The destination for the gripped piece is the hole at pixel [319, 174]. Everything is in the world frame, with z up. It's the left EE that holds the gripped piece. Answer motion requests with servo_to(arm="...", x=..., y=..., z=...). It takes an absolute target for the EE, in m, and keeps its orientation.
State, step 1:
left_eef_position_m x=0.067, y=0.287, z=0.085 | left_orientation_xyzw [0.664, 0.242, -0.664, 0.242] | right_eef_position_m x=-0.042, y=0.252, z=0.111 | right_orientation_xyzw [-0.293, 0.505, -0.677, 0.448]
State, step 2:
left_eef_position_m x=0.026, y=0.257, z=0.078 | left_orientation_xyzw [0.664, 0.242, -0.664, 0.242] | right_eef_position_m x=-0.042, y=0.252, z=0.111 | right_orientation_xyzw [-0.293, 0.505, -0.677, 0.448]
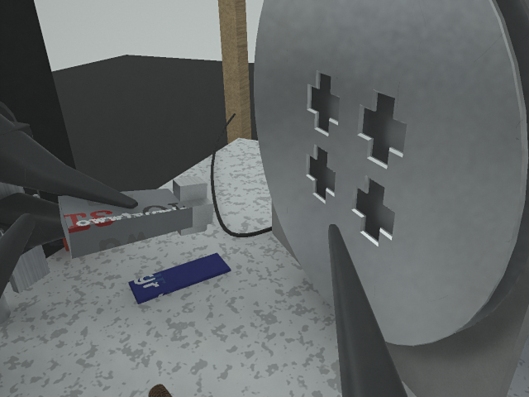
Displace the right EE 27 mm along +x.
servo_to(arm="right", x=-0.015, y=0.252, z=0.111)
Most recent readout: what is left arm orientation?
[0.664, 0.242, -0.664, 0.242]
